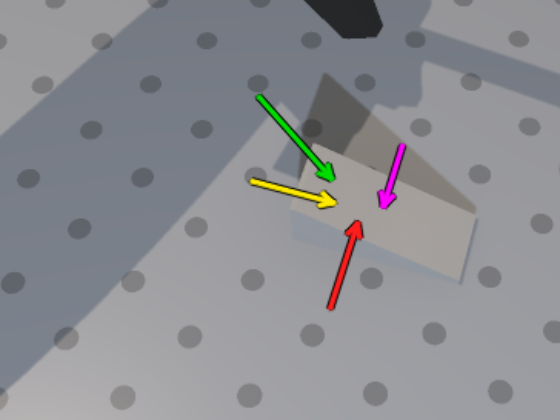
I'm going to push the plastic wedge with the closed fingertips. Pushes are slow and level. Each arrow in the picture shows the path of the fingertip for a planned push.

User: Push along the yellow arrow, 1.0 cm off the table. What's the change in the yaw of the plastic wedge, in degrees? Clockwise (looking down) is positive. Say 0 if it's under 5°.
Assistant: 0
